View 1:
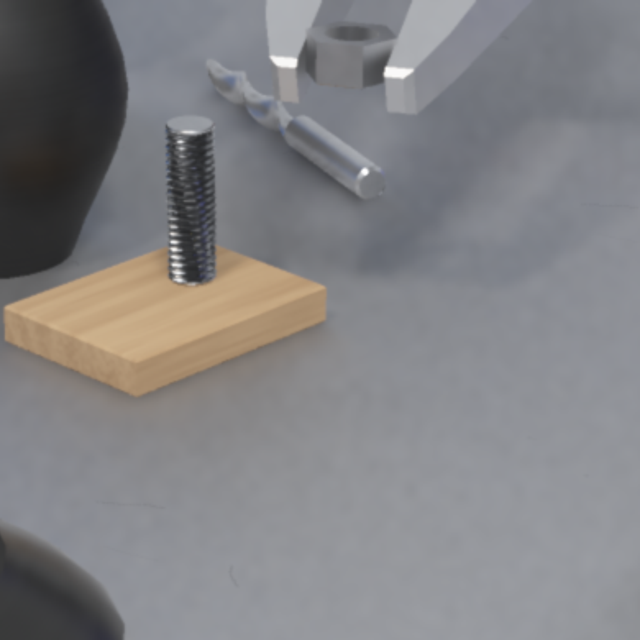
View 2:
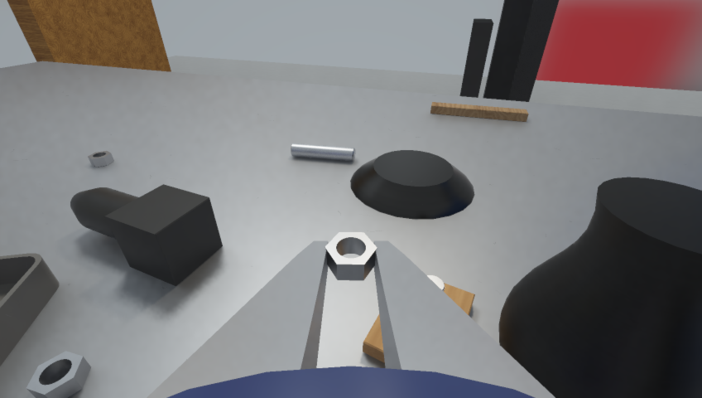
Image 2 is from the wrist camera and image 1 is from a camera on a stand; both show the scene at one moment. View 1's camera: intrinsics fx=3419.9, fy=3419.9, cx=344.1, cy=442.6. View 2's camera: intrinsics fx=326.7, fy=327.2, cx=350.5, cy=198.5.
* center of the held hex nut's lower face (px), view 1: (350, 76)
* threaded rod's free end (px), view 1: (189, 123)
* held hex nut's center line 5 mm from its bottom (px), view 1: (351, 51)
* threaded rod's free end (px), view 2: (432, 283)
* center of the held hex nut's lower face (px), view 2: (351, 263)
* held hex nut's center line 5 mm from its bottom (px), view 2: (351, 254)
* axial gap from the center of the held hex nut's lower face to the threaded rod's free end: 12.3 mm
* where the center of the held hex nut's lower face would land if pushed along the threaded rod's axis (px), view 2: (351, 286)
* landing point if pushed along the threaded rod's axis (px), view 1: (350, 136)

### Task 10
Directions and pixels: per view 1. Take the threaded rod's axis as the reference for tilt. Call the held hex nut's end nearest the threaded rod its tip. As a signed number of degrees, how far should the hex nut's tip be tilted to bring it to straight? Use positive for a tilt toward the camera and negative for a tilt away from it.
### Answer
-3°

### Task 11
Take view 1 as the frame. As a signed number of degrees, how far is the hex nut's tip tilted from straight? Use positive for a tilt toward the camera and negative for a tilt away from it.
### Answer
+3°

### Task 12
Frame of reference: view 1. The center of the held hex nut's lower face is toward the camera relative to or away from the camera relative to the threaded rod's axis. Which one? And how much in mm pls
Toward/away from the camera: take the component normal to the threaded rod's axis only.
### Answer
toward, 7.4 mm

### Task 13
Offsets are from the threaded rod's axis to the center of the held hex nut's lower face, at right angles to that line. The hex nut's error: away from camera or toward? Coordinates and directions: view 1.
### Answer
Toward the camera.

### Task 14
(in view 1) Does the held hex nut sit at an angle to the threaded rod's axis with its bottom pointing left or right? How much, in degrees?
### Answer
left, 1°
